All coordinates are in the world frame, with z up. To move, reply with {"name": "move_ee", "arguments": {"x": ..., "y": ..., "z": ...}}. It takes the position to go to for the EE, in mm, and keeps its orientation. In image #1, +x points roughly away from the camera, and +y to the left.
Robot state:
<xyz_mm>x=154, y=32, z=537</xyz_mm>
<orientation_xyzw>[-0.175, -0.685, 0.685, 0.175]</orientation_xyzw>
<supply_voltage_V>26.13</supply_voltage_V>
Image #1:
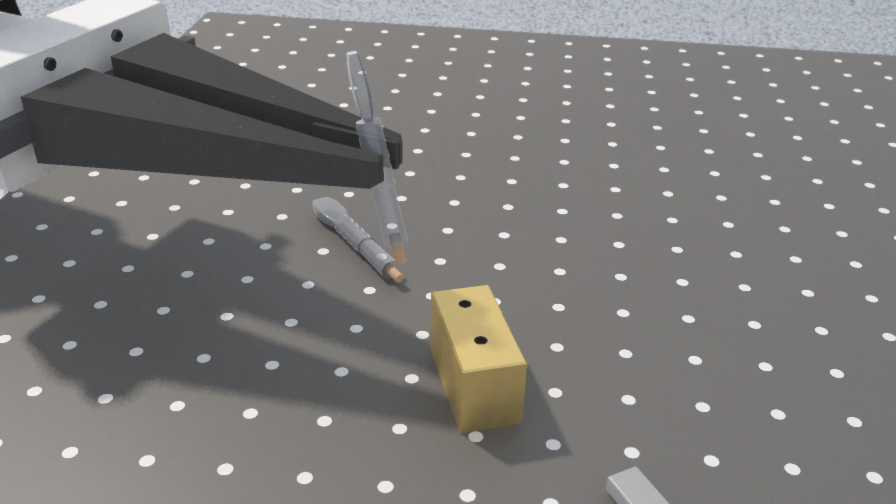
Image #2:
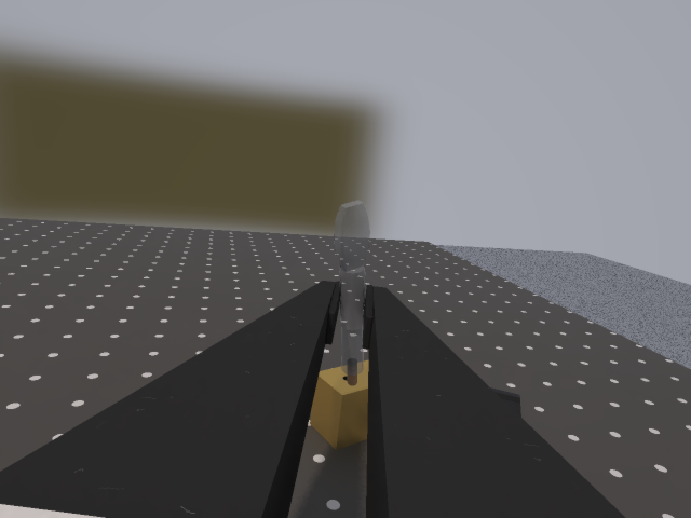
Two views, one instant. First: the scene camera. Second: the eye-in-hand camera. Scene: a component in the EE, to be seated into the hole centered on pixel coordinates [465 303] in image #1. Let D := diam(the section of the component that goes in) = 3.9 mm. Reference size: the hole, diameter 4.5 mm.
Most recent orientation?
[-0.175, -0.685, 0.685, 0.175]
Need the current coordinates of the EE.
x=154, y=32, z=537
